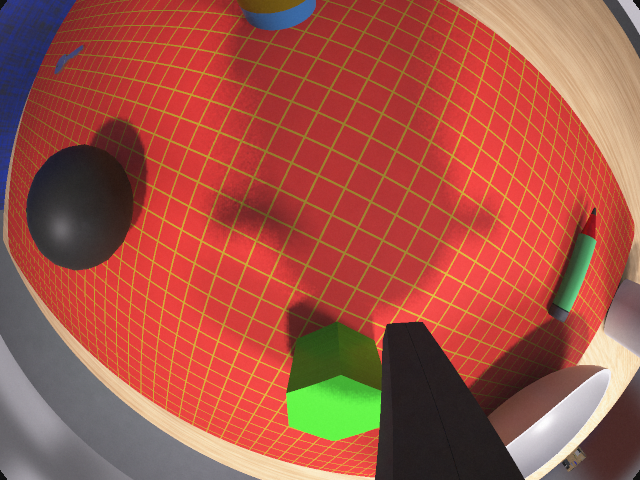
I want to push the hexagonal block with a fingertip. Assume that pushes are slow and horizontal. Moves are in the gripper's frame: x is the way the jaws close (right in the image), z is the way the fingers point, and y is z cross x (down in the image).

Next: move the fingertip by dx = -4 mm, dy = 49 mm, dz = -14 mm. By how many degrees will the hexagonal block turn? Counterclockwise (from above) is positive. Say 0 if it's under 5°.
-49
